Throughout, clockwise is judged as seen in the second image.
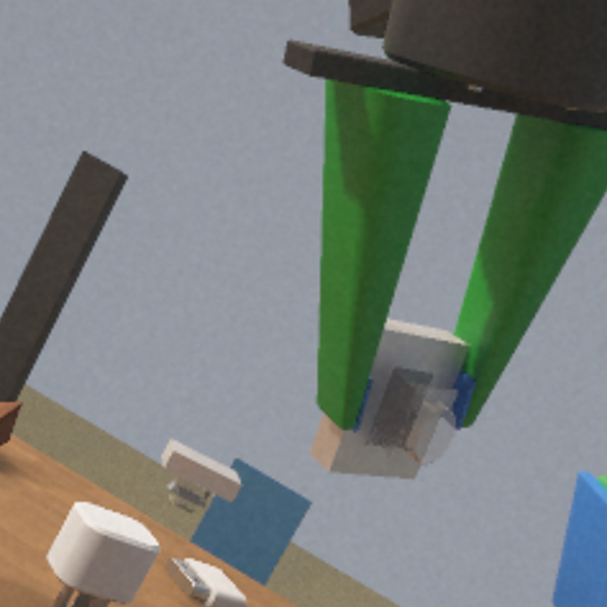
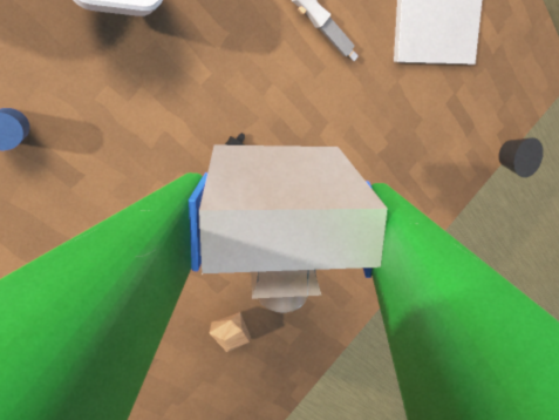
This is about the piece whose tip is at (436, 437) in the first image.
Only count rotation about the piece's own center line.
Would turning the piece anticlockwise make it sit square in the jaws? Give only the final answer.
no
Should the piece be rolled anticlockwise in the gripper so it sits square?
no
